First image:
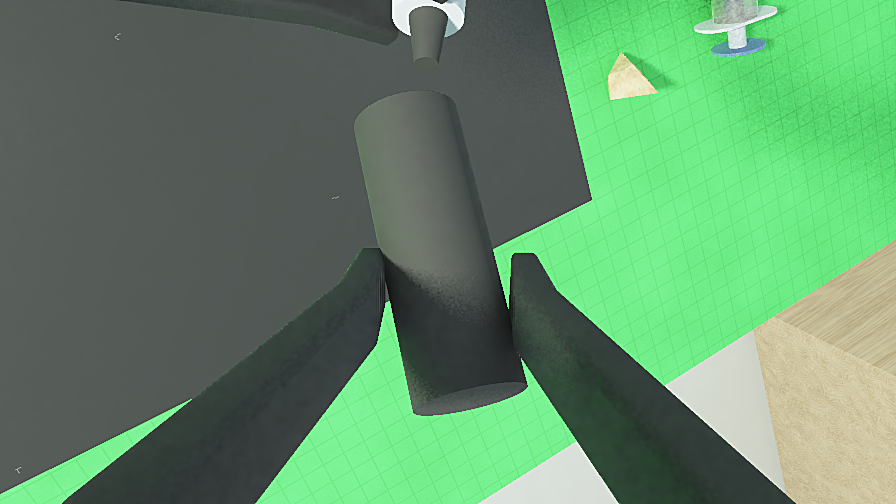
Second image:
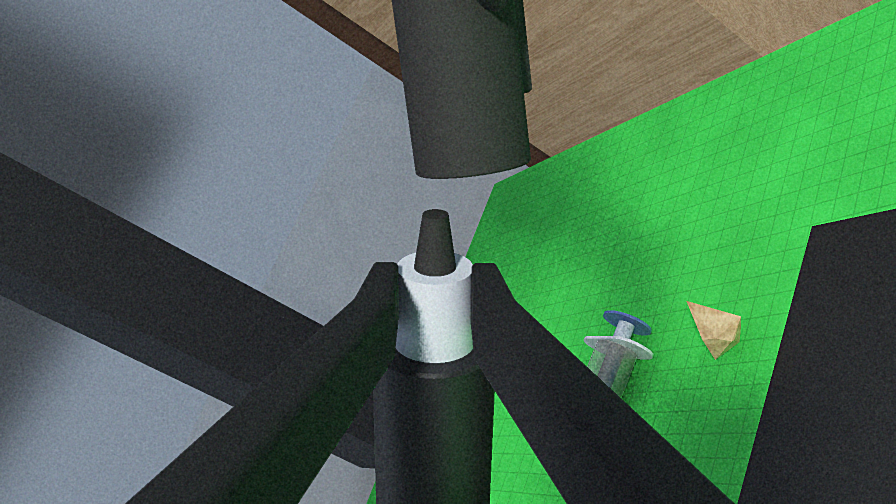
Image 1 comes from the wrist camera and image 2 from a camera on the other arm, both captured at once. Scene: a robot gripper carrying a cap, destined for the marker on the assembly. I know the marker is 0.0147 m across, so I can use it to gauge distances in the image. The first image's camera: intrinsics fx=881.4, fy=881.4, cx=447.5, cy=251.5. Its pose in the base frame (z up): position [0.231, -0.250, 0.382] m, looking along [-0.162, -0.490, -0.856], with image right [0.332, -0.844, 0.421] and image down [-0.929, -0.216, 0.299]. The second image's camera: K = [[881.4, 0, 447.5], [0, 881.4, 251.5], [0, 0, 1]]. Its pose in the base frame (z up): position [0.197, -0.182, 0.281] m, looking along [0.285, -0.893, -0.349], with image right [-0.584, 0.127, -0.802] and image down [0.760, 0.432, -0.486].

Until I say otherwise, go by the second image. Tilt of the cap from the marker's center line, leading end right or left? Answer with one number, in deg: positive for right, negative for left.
8

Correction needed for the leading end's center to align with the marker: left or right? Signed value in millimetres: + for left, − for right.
6

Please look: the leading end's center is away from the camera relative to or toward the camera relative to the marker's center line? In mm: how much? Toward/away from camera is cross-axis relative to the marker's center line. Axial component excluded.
0 mm

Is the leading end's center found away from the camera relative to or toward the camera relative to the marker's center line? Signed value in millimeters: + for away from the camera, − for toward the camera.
0

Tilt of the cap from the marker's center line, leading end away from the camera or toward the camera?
Toward

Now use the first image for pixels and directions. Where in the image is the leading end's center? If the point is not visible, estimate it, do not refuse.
[405, 118]

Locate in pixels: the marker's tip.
[426, 64]

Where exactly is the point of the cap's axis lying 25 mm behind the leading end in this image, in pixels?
[434, 243]

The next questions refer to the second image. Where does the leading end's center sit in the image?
[473, 167]

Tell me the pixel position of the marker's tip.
[435, 214]

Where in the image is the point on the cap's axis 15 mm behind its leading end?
[462, 75]

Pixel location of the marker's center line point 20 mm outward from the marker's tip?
[436, 98]

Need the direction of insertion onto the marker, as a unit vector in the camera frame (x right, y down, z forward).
[-0.01, 0.90, 0.43]

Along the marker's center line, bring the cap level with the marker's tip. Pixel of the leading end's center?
[472, 213]

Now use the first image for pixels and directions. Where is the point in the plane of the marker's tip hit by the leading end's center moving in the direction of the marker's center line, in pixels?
[407, 78]
